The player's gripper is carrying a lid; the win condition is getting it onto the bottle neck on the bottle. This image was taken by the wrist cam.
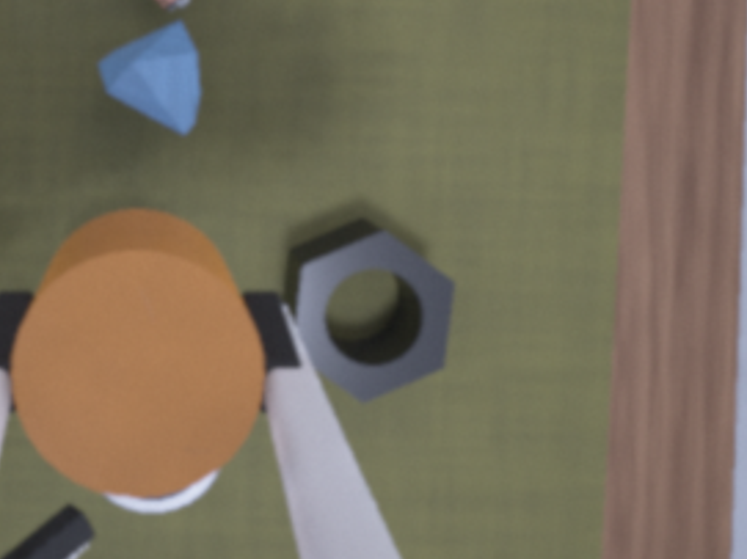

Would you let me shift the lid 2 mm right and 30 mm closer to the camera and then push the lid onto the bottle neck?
No. That move goes the wrong way. Move the lid 2 mm right and 30 mm farther from the camera. Then push it straight on.
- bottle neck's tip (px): (152, 441)
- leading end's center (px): (137, 304)
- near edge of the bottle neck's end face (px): (150, 371)
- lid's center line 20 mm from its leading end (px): (137, 344)
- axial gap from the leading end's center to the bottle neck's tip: 14 mm
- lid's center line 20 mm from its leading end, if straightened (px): (137, 344)
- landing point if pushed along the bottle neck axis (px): (137, 283)
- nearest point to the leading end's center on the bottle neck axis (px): (153, 479)
